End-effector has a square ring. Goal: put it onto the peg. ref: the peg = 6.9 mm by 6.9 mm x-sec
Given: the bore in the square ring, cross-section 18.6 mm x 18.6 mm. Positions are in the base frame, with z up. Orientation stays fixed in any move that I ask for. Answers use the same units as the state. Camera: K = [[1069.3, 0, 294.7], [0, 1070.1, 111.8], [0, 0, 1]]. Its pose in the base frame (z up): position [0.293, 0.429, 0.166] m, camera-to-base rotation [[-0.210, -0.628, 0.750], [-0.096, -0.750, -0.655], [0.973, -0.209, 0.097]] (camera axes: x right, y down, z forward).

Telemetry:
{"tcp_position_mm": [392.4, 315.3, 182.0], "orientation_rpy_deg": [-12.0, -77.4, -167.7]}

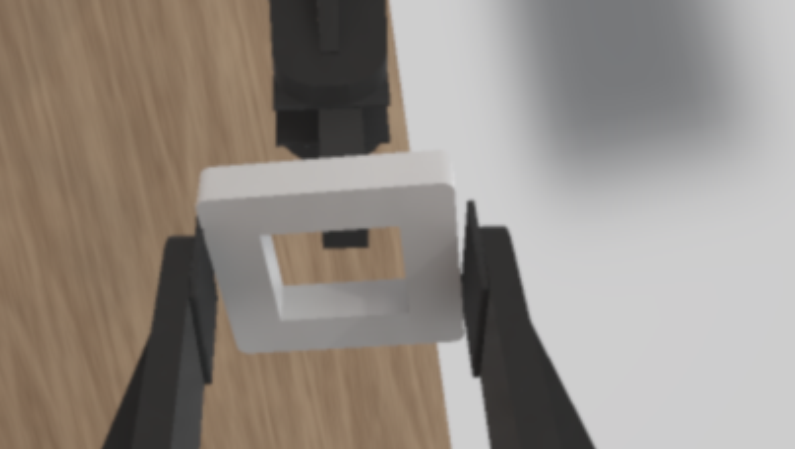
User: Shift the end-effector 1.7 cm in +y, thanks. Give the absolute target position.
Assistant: [392.4, 332.3, 182.0]
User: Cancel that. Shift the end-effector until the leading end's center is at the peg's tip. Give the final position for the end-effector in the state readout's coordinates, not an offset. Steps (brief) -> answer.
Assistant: Now at [392.4, 315.3, 182.0]
Move by [2.6, -1.5, 1.7]
x: 392.4 + 2.6 = 395.0
y: 315.3 - 1.5 = 313.8
z: 182.0 + 1.7 = 183.7
Final answer: [395.0, 313.8, 183.7]
